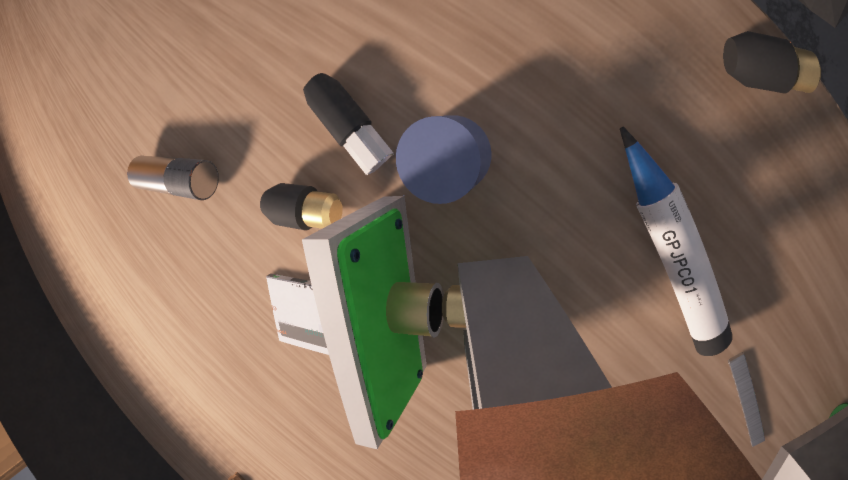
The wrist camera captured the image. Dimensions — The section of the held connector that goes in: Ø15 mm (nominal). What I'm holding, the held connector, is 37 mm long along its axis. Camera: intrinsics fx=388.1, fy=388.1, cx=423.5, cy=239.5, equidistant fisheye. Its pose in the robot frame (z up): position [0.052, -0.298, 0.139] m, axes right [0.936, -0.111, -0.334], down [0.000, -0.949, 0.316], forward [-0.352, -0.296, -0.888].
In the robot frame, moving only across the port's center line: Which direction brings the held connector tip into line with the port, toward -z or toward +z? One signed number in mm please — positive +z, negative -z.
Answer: 3.4
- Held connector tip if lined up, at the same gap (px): [443, 310]
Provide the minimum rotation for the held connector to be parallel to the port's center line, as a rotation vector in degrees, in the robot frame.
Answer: [0, -1, -1]
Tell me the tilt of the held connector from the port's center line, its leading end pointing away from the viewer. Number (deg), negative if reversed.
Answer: 0
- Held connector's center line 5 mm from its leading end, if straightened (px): [459, 306]
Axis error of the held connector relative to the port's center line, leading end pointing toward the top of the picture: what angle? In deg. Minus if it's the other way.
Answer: -1
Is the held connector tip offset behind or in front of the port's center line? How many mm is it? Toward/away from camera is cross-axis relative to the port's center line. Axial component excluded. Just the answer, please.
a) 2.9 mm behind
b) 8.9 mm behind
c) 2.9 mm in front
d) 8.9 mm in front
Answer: a
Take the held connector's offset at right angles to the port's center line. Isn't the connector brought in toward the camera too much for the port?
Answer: No
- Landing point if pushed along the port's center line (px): [439, 305]
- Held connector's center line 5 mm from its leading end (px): [459, 306]
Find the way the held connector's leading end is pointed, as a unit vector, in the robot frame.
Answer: [-1.00, -0.01, 0.01]
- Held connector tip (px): [446, 305]
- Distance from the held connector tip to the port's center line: 3.4 mm
